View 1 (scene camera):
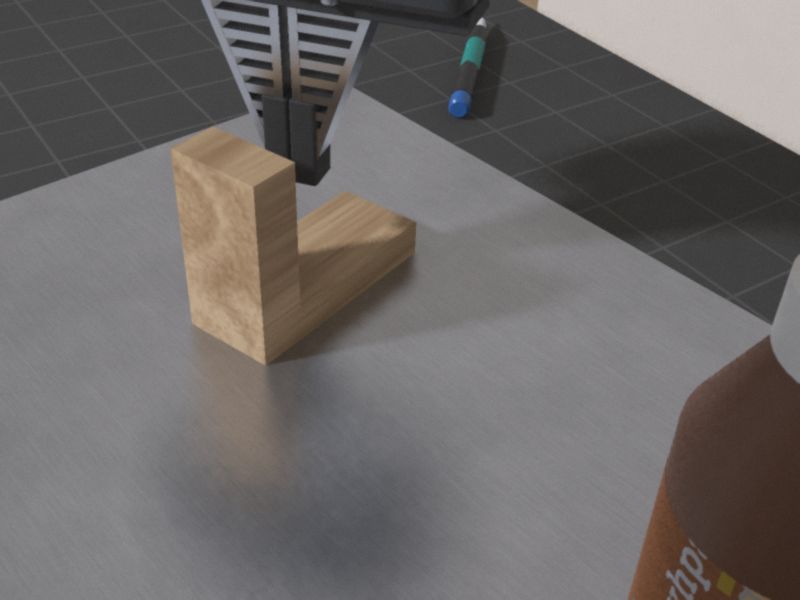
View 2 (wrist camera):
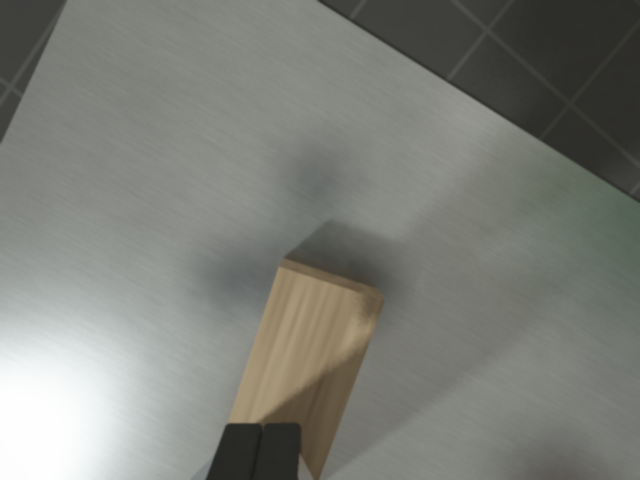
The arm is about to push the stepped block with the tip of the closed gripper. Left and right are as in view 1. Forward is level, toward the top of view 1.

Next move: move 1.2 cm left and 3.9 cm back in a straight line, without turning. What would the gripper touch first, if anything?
The stepped block
